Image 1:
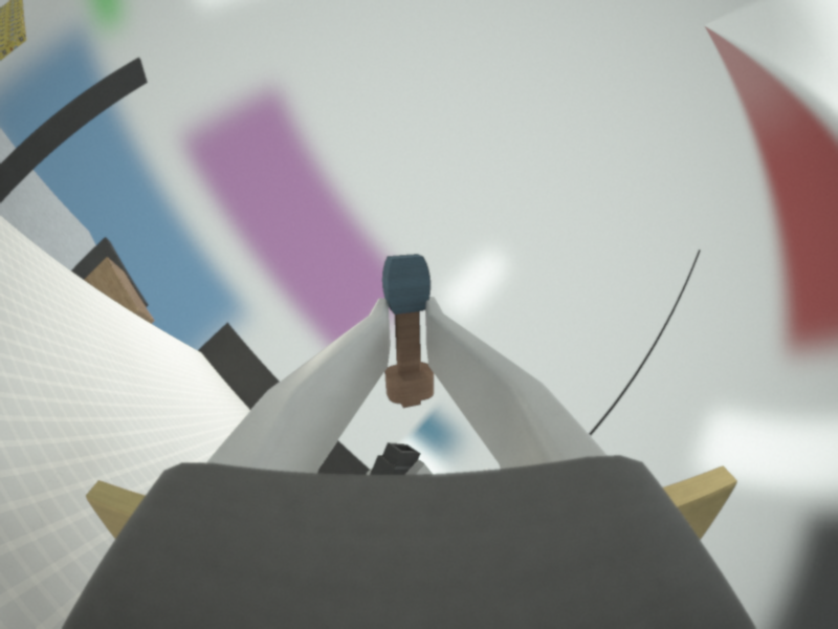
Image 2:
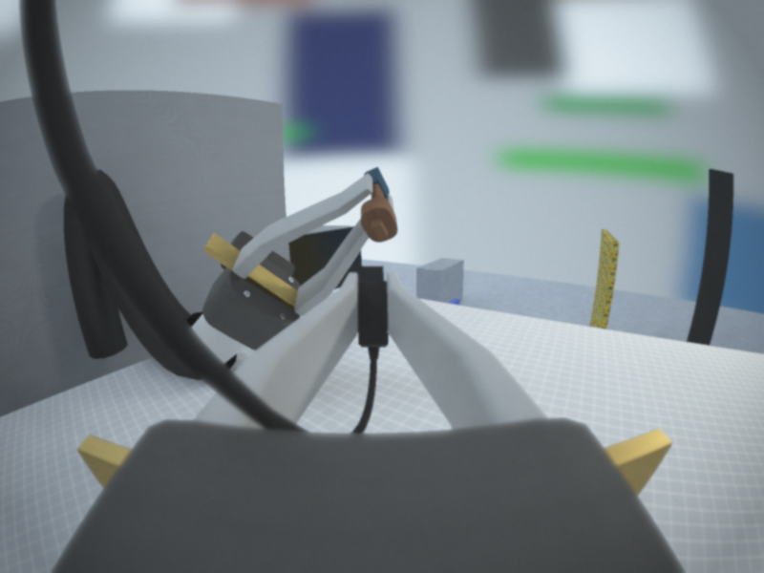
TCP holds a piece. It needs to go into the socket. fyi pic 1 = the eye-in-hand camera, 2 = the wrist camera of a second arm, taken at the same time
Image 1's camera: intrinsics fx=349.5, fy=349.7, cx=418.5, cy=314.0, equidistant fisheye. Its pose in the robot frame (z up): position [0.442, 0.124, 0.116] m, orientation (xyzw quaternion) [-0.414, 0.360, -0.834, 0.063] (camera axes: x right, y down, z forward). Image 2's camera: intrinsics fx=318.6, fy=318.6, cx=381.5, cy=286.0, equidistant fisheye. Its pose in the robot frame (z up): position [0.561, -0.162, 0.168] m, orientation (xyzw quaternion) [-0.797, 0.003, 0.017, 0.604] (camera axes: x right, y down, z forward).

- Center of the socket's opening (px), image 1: [404, 448]
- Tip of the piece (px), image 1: [410, 404]
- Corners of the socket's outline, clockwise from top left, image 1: [393, 444], [407, 445], [415, 451], [401, 450]
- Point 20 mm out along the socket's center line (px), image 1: [419, 411]
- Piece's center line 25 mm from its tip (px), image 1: [408, 357]
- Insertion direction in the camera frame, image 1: [-0.37, 0.93, -0.08]
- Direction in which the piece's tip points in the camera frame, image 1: [0.02, 0.95, 0.32]
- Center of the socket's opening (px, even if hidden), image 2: [372, 270]
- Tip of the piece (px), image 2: [379, 232]
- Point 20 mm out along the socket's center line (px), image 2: [372, 232]
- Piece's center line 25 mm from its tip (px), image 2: [378, 208]
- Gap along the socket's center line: 21.8 mm
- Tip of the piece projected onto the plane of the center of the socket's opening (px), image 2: [380, 272]
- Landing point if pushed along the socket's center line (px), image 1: [394, 444]
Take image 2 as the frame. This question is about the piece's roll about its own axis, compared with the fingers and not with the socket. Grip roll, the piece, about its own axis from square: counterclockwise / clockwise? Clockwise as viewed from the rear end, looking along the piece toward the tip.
Counterclockwise
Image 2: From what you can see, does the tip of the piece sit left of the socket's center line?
No
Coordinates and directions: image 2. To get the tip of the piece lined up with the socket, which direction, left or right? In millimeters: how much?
4.0 mm left
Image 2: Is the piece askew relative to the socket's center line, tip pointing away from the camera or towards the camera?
Towards
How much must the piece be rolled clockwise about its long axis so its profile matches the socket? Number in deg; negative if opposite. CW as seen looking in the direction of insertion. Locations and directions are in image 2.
-24
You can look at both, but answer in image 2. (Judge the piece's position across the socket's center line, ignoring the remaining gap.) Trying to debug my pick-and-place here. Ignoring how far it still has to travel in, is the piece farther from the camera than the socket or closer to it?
Farther
